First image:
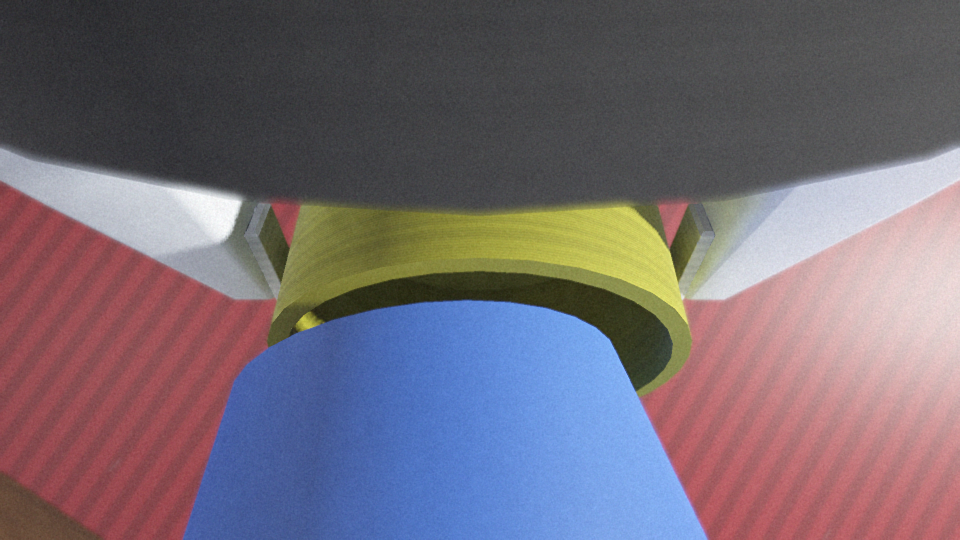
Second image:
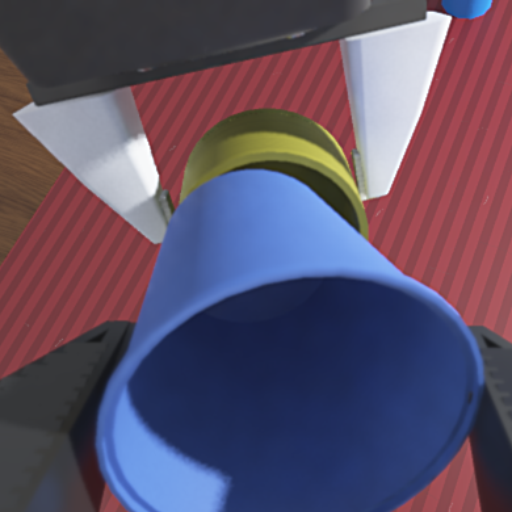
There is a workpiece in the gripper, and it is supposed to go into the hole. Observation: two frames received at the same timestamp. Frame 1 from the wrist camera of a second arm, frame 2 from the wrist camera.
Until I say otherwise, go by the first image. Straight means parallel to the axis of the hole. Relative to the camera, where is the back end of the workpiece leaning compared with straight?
Toward the camera
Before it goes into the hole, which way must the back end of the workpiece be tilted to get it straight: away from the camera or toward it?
The back end must be tilted 3° away from the camera.
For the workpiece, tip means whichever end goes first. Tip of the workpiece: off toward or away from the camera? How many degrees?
Away, 3°
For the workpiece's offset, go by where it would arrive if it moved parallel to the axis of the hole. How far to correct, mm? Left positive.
-6.0 mm
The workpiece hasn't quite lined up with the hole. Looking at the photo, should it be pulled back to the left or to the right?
It should be pulled back to the right.
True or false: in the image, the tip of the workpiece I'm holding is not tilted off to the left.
False
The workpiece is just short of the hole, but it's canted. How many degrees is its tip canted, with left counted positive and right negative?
+7°
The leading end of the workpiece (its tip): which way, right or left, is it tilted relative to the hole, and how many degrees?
Left, 7°
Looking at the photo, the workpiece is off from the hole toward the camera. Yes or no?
Yes
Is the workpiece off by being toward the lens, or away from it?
Toward the lens, 1.2 mm.
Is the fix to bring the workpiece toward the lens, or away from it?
Away from the lens, 1.2 mm.
